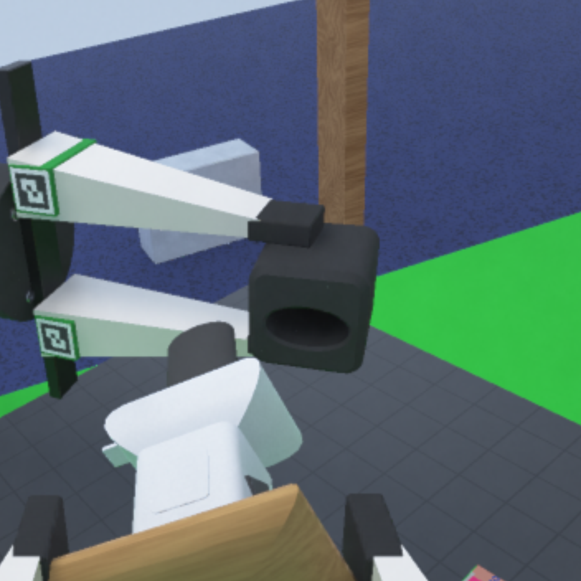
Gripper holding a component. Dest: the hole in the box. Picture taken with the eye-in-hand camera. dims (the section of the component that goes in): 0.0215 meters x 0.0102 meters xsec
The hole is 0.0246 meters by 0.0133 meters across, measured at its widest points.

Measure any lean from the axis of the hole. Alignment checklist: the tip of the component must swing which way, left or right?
right
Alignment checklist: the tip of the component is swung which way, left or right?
left
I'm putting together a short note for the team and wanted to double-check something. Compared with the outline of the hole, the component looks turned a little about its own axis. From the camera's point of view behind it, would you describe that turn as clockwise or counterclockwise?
Counterclockwise
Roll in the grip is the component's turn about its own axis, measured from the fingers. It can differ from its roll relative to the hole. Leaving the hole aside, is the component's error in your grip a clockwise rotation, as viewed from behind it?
No
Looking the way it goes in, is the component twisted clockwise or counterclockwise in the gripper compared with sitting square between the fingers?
It's twisted counterclockwise in the gripper.
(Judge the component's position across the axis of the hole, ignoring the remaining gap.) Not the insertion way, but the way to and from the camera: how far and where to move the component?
10.4 mm closer to the camera
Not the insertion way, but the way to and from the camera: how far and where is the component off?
10.4 mm too far from the camera
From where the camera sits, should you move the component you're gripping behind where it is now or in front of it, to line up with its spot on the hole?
In front
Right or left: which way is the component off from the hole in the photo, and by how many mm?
Left, 27.4 mm
